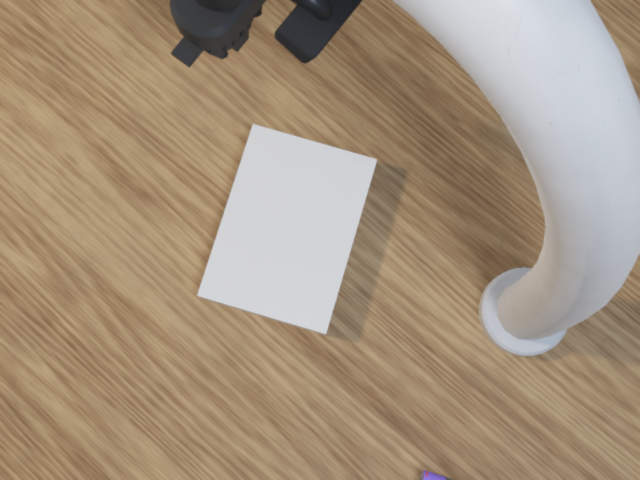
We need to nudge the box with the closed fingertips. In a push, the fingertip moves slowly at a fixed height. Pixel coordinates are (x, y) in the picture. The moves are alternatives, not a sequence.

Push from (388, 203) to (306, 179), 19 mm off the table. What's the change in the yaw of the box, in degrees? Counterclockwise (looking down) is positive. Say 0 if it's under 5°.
29

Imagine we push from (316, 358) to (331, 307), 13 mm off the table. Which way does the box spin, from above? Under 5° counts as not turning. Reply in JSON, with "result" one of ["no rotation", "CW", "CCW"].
{"result": "CCW"}

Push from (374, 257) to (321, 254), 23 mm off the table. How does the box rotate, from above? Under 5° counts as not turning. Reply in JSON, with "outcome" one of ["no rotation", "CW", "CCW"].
{"outcome": "CW"}

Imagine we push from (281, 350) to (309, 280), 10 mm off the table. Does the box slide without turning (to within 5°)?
No

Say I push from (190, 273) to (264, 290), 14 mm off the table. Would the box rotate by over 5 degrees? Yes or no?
Yes

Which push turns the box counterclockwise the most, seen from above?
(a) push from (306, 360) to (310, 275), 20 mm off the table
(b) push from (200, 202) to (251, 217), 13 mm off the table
(a)

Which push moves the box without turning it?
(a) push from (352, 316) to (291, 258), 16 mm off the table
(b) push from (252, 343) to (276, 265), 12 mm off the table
(b)
